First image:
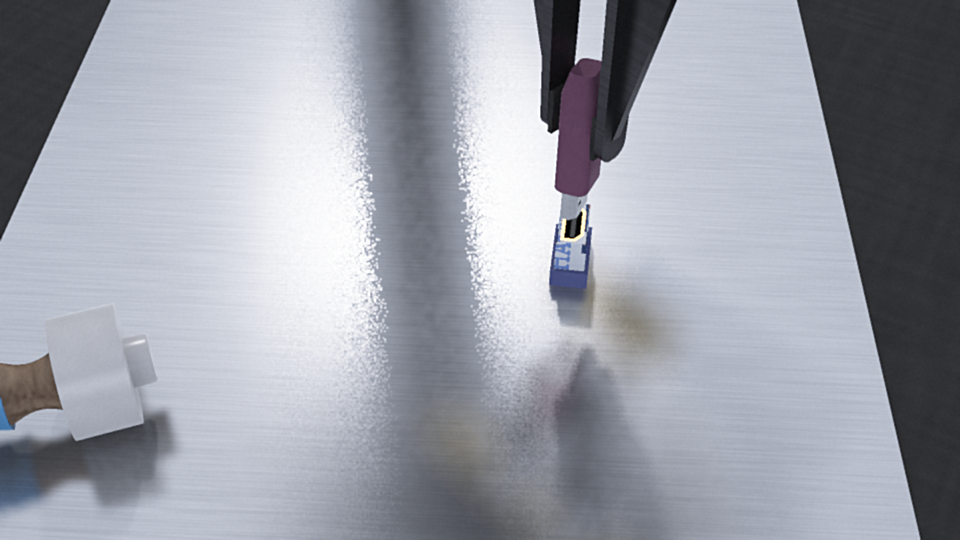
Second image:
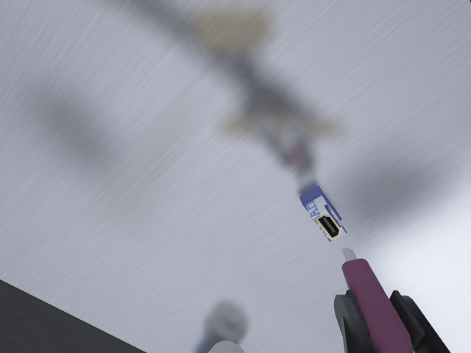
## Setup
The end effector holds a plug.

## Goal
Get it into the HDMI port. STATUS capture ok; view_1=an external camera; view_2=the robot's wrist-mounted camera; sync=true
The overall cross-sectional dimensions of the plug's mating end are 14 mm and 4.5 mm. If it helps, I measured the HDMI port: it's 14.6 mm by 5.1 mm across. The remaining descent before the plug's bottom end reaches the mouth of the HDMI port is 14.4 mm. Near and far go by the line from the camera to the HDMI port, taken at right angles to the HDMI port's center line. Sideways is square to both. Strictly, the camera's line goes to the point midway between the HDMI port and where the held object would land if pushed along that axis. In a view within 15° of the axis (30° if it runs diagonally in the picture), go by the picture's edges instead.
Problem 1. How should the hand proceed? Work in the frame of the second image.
Tilt the plug's rear end 10.3° further from the camera, pivoting on its tip. Roll it 15.2° anticlockwise, as seen from its rear end. Move the plug 1 mm to the left and 9 mm nearer to the camera. Then push it straight in.
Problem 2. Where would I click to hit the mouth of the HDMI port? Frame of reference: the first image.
(573, 222)
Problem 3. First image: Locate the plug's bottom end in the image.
(574, 208)
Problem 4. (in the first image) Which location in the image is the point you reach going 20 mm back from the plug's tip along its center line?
(579, 149)
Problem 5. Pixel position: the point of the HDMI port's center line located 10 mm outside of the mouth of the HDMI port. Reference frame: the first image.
(575, 198)
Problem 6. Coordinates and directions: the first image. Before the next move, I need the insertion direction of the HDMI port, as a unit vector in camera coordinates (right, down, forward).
[0.00, 0.70, 0.72]
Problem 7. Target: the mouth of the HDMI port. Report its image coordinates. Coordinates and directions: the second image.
(329, 226)
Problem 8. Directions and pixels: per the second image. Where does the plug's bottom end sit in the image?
(350, 260)
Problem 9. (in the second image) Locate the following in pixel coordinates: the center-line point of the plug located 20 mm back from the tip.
(367, 295)
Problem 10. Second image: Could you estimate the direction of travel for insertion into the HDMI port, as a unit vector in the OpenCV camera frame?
[-0.01, -0.48, 0.88]
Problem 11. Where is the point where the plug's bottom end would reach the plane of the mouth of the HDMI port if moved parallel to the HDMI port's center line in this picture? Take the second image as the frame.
(338, 237)
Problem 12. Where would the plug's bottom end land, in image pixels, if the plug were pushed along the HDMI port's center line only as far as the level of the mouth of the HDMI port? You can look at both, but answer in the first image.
(571, 243)
